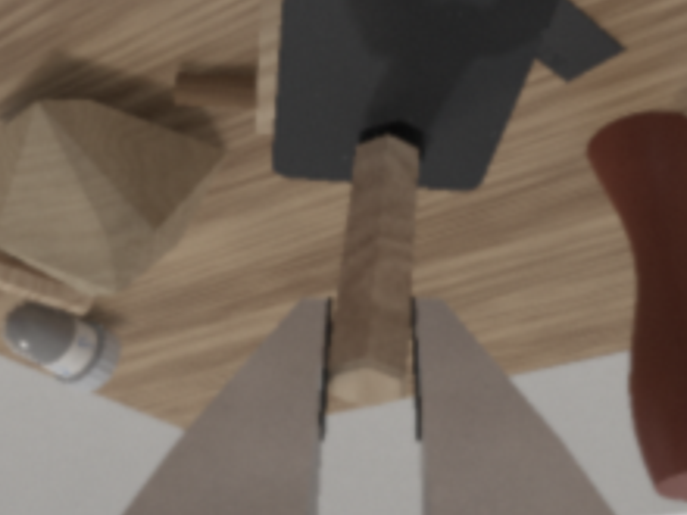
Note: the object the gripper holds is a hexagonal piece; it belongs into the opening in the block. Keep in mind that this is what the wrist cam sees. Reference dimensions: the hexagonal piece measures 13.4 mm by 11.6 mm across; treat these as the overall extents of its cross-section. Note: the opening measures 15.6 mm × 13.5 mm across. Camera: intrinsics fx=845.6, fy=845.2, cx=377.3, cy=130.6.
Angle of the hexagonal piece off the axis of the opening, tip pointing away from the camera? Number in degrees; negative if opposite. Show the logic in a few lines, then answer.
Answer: If it were straight, the hexagonal piece would be seen about 54° from end-on
It's seen about 45° from end-on
Its tail end leans 54 - 45 = 9° closer to the camera, so its tip points farther from the camera
Final answer: 9
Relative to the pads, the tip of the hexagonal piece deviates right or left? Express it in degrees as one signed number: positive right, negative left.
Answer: 4
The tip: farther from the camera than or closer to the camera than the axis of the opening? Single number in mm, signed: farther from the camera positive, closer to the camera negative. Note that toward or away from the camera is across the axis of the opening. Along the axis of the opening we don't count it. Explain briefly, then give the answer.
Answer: Tip at [387, 157], opening at [393, 146]
Gap along the axis ≈ 6.0 mm
Pushed straight in, it lands at [387, 132]
Its miss has a component of 14.0 px closer to the camera
Scale that way ≈ 3.06 px/mm
Offset = 14.0 / 3.06 = 4.6 mm
Final answer: -4.6
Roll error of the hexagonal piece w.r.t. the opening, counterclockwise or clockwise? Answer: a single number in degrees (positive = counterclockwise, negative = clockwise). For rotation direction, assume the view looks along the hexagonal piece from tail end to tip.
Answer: 8
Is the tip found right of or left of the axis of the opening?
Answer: left
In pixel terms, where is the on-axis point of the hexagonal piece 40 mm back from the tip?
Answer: [371, 338]
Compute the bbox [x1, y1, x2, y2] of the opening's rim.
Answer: [357, 123, 429, 167]
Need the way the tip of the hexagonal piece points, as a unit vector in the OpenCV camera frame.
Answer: [0.07, -0.68, 0.73]
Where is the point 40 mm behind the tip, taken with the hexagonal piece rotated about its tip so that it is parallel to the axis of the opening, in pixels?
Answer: [389, 360]
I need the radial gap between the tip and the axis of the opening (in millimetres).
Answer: 4.7 mm
